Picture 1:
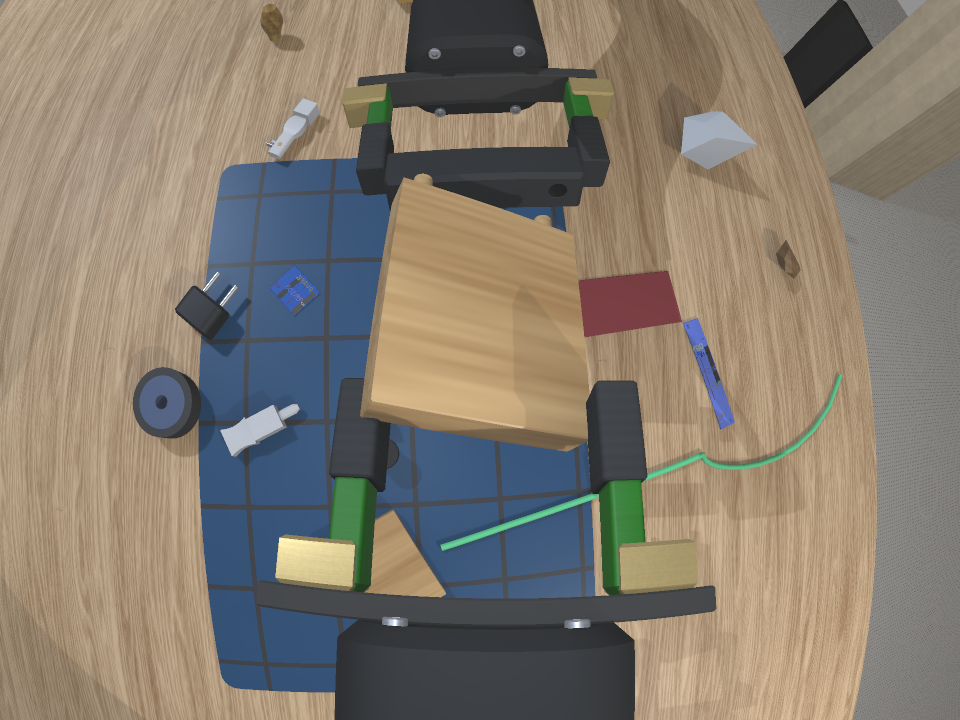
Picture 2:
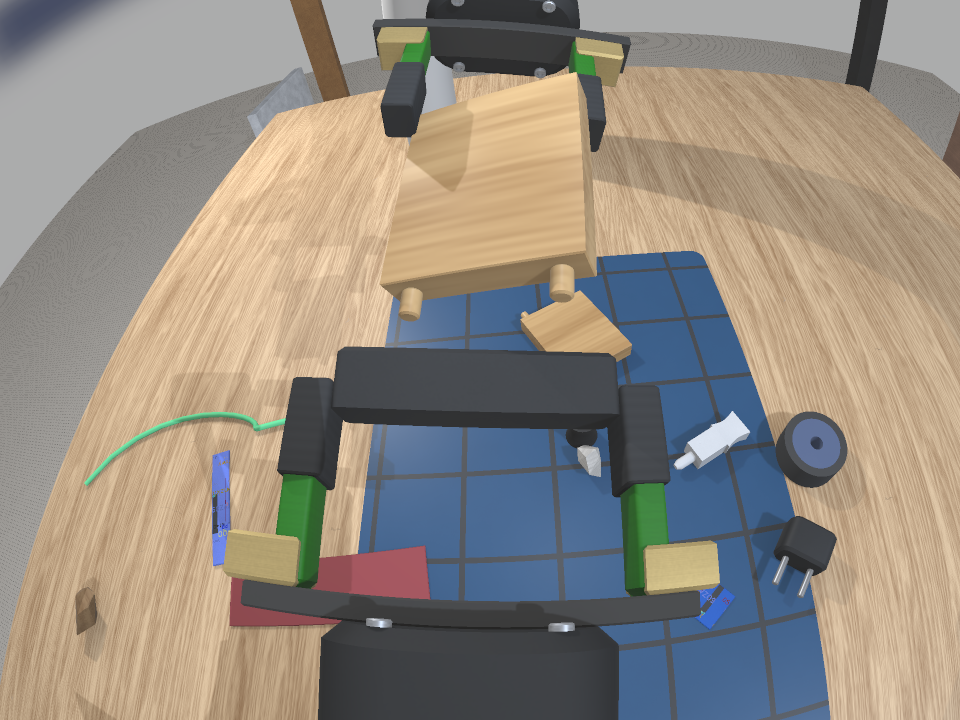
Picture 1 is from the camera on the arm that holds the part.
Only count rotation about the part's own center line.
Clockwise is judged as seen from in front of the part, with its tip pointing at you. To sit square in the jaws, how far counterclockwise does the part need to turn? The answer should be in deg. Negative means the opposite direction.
-25

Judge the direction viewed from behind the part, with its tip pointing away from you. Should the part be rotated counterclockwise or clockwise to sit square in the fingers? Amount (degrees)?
counterclockwise, 25°
